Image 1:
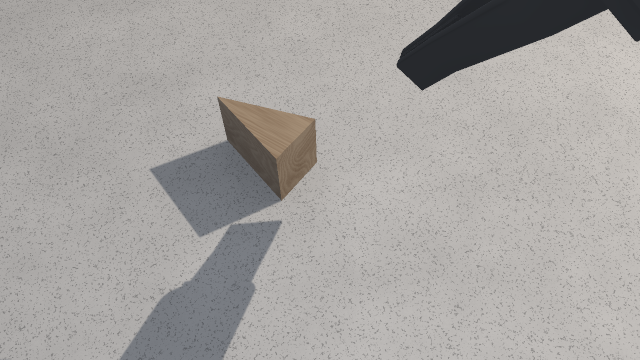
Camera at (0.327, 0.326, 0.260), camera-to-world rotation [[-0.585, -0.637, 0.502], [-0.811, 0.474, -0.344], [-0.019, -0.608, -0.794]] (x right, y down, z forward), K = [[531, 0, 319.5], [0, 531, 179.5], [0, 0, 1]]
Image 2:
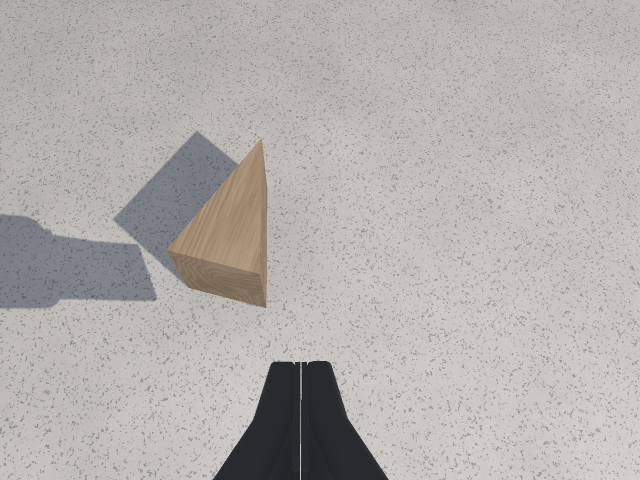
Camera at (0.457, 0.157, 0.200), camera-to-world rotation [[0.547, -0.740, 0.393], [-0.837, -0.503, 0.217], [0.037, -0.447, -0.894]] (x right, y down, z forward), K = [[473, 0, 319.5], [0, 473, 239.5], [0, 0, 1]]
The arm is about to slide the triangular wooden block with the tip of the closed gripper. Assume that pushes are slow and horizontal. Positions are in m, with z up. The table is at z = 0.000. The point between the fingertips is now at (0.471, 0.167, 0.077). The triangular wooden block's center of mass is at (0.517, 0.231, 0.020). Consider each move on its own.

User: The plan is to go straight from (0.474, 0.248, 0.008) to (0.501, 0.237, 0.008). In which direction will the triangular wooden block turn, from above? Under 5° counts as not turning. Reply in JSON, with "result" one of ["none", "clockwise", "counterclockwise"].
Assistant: {"result": "none"}

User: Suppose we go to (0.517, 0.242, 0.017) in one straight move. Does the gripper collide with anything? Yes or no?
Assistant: Yes
